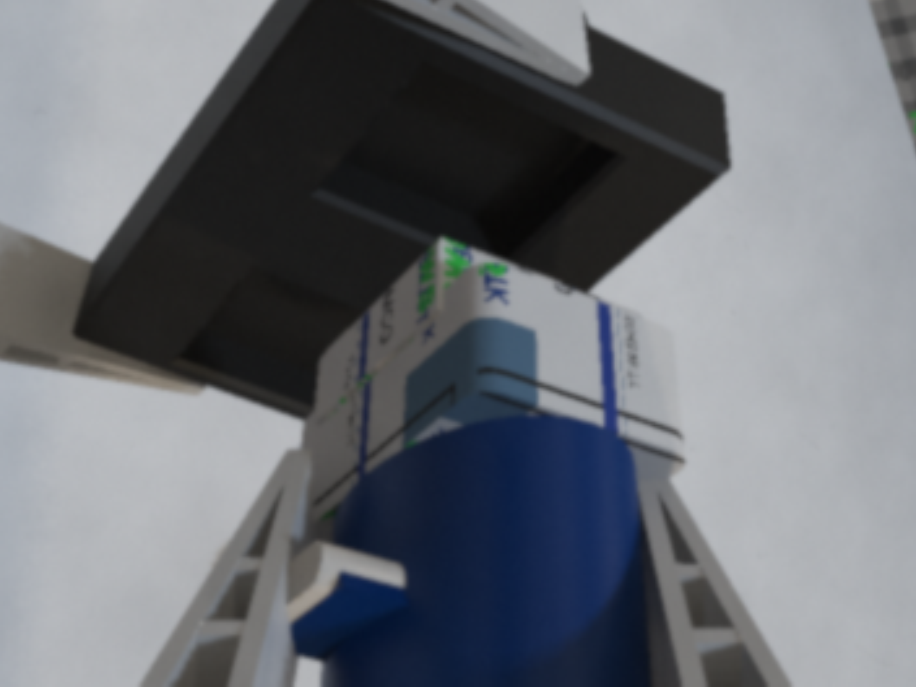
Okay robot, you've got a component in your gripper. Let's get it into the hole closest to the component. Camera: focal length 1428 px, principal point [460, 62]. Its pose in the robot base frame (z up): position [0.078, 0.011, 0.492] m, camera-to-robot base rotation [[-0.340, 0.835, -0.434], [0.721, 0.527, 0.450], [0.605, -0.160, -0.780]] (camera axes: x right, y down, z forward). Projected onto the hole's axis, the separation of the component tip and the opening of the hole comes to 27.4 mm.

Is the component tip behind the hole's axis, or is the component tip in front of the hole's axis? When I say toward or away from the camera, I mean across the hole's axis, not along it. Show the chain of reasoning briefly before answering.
Tip at [479, 330], hole at [465, 176]
Gap along the axis ≈ 27.4 mm
Pushed straight in, it lands at [490, 168]
Its miss has a component of 9.8 px toward the viewer
Scale that way ≈ 4.66 px/mm
Offset = 9.8 / 4.66 = 2.1 mm
Final answer: in front
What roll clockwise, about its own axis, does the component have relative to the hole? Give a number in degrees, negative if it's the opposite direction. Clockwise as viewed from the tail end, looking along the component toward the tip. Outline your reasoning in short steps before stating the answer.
Across its tip, its midline runs from [382, 295] to [571, 363]
Matched to the hole, that would run from [381, 296] to [572, 362]
So it's rolled about 1° clockwise
Final answer: 1
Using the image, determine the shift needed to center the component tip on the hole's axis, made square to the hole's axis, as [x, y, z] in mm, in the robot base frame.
[1.6, -1.2, -3.6]
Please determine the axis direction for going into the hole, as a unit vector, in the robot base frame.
[-0.91, 0.00, -0.41]
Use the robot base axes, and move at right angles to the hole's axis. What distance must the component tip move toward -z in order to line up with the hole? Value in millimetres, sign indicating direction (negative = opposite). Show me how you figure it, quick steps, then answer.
Move to the right ≈ -3.5 mm, along [-0.27, 0.75, 0.60]
Move away from the viewer ≈ 2.1 mm, along [0.30, 0.66, -0.69]
z: -3.5 × 0.6 + 2.1 × -0.69 = -3.5 mm
Final answer: 3.5
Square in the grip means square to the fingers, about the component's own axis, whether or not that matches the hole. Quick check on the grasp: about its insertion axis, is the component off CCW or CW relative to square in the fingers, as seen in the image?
CW
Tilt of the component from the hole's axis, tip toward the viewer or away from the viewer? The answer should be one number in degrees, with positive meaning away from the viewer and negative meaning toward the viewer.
-2
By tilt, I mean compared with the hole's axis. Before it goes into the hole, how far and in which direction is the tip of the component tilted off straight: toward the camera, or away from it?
2° toward the camera
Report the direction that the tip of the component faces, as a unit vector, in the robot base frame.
[-0.91, -0.06, -0.42]
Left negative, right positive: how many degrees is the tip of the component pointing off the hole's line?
-3°
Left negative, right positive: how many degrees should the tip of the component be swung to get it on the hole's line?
3°
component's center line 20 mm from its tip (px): [478, 475]
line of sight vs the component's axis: 57°
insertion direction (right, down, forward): [0.07, -0.70, 0.71]
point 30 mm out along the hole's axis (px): [450, 354]
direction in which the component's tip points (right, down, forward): [0.02, -0.72, 0.69]
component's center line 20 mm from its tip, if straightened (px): [470, 472]
